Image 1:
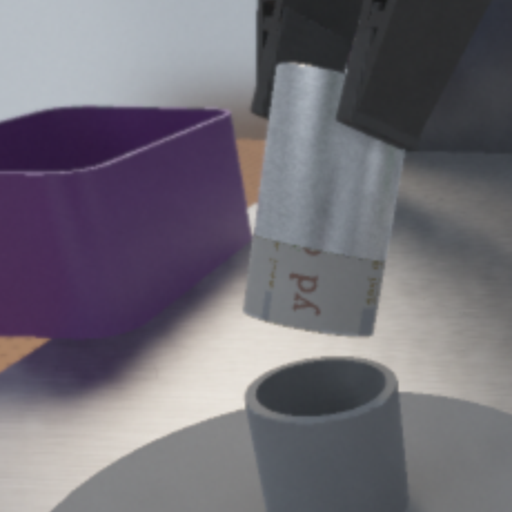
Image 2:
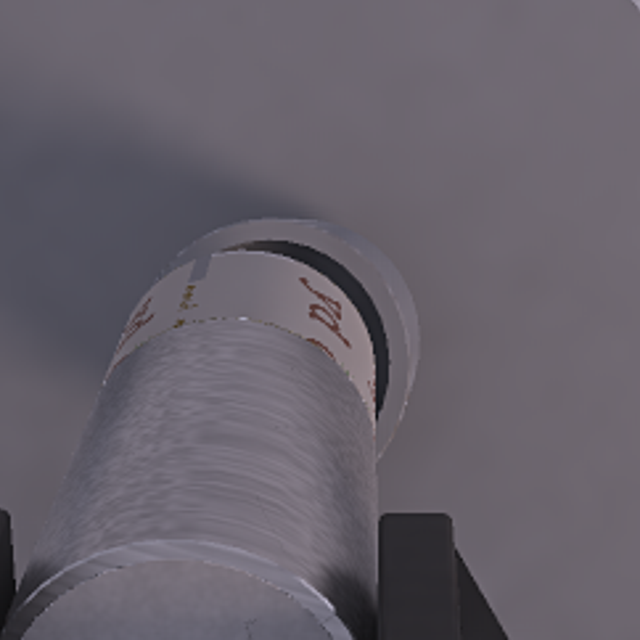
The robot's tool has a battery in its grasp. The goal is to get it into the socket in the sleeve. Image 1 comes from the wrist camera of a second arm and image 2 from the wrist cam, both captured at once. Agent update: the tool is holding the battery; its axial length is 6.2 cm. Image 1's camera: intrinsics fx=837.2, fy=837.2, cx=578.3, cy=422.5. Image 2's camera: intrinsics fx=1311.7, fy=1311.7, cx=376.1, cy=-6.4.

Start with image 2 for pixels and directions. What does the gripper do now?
Swing the battery's back end 4 degrees left and 21 degrees toward the top of the picture, pivoting on its tip. Move the battery 0.11 cm toward the bottom of the picture. Then guide it straight in.

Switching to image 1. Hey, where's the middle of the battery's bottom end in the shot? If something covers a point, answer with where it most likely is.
(309, 324)

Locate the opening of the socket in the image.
(322, 386)

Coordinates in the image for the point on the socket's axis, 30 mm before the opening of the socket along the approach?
(306, 281)

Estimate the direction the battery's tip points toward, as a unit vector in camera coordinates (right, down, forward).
[-0.21, 0.96, 0.18]

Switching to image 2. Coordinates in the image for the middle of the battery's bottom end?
(246, 370)

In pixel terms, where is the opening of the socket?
(268, 363)

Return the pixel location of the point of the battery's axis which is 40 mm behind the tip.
(209, 563)

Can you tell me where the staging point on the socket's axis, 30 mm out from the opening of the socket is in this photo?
(231, 390)

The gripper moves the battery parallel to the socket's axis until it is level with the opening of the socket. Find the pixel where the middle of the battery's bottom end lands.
(267, 355)

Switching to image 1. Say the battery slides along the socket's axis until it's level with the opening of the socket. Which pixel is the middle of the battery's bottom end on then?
(318, 387)
